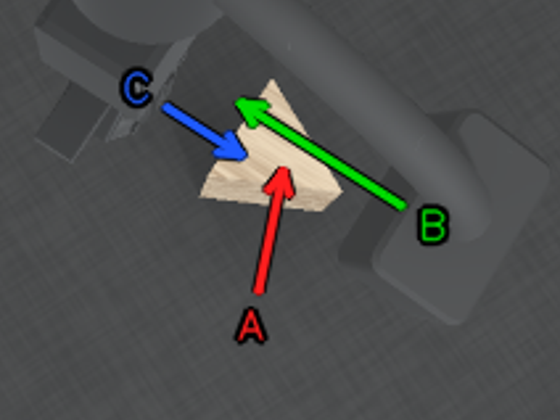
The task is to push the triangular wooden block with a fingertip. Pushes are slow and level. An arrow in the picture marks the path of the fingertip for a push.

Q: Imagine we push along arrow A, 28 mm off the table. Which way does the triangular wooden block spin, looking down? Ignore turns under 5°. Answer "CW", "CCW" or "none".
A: CCW
